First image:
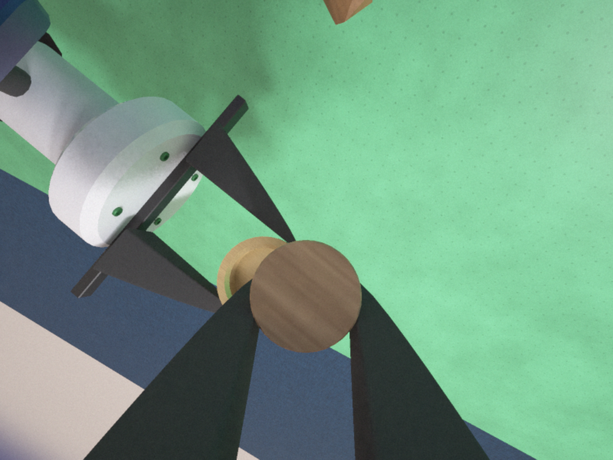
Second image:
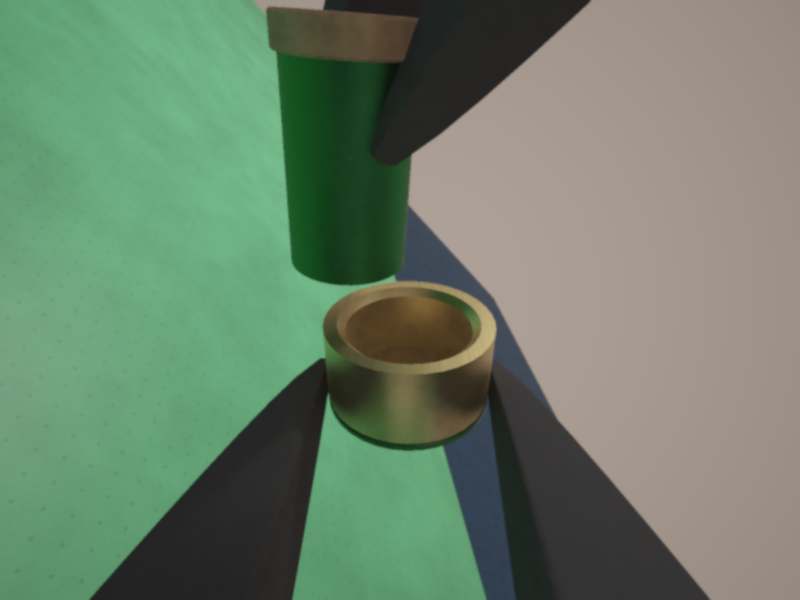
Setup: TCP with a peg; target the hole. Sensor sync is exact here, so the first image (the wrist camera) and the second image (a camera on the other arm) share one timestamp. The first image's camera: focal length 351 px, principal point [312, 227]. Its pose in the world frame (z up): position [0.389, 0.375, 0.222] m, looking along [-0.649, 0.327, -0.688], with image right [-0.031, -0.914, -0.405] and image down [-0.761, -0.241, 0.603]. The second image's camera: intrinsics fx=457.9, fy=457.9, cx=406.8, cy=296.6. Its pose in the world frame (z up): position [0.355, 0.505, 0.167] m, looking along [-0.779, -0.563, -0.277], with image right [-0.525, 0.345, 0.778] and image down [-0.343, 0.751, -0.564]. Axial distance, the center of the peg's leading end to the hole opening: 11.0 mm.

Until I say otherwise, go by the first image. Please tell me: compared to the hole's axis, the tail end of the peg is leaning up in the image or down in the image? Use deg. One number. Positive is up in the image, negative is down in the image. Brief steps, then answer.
Leading end at [309, 274]
50 mm back along its center line: [306, 293]
If it were straight, that would be at [318, 291]
The difference has a component of 2.0 px down in the image
At about 3.29 px/mm, that's 2.0 / 3.29 = 0.6 mm
Its tail end leans asin(0.6 / 50) = 1° that way, so its leading end points up in the image
=> -1
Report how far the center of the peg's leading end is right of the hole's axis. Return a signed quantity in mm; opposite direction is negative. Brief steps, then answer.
Leading end at [309, 274], hole at [263, 282]
Gap along the axis ≈ 11.0 mm
Pushed straight in, it lands at [307, 272]
Its miss has a component of 44.6 px right
Scale that way ≈ 2.1 px/mm
Offset = 44.6 / 2.1 = 21.2 mm
=> 21.2
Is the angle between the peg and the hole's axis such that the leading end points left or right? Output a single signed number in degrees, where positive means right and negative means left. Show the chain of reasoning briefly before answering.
Leading end at [309, 274]
50 mm back along its center line: [306, 293]
If it were straight, that would be at [318, 291]
The difference has a component of 12.4 px left
At about 3.26 px/mm, that's 12.4 / 3.26 = 3.8 mm
Its tail end leans asin(3.8 / 50) = 4° that way, so its leading end points right
=> 4
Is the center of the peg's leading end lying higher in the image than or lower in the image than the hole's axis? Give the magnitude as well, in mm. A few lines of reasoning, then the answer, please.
Leading end at [309, 274], hole at [263, 282]
Gap along the axis ≈ 11.0 mm
Pushed straight in, it lands at [307, 272]
Its miss has a component of 9.0 px up in the image
Scale that way ≈ 2.11 px/mm
Offset = 9.0 / 2.11 = 4.3 mm
=> higher, 4.3 mm
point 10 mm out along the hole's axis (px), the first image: [261, 284]
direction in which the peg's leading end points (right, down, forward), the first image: [0.01, 0.02, 1.00]
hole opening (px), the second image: [409, 320]
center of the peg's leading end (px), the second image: [348, 257]
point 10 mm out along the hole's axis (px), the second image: [409, 285]
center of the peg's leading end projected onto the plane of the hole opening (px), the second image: [350, 293]
